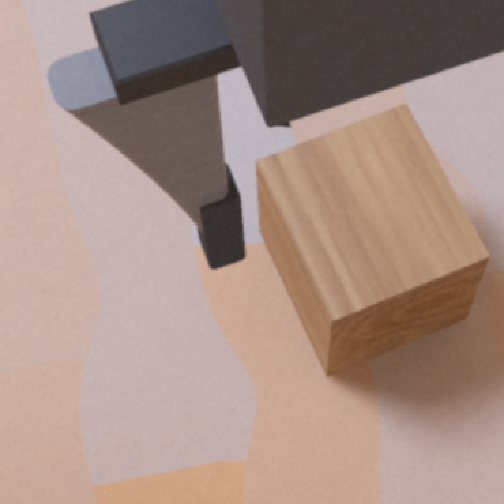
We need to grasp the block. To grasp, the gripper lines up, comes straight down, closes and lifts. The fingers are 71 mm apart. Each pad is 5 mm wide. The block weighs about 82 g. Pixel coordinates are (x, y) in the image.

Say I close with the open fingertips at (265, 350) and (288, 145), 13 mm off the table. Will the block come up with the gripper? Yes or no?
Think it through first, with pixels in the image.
Way in: clear.
The fingers overlap it by 39 mm from their tips.
They meet a corner or a slope.
That's too steep for friction to hold.
Answer: No
